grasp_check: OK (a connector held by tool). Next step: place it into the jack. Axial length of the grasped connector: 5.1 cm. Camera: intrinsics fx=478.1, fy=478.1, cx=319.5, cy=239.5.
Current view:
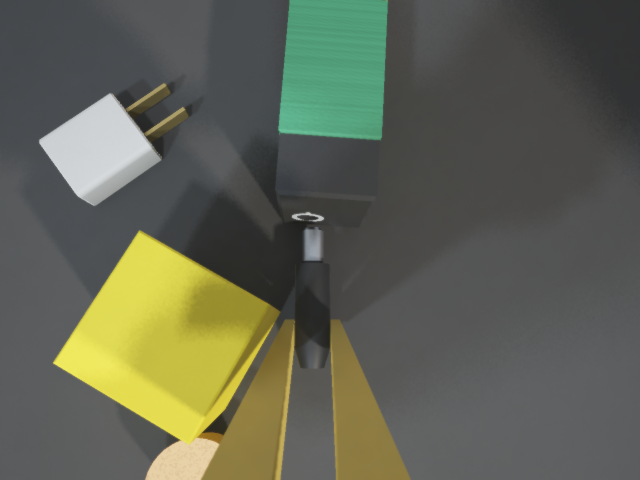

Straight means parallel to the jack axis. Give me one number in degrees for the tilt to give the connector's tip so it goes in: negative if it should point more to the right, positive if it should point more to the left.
-3.7°

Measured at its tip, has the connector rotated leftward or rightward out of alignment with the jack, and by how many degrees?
Leftward, 3.7°

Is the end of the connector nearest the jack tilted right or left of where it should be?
left

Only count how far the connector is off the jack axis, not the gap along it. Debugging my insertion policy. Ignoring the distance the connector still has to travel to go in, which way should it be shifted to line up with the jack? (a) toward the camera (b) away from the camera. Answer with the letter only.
a

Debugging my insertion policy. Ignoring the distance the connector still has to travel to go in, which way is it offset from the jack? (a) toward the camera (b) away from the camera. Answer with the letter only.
b

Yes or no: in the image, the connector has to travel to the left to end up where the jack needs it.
Yes

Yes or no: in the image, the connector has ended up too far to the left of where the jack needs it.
No
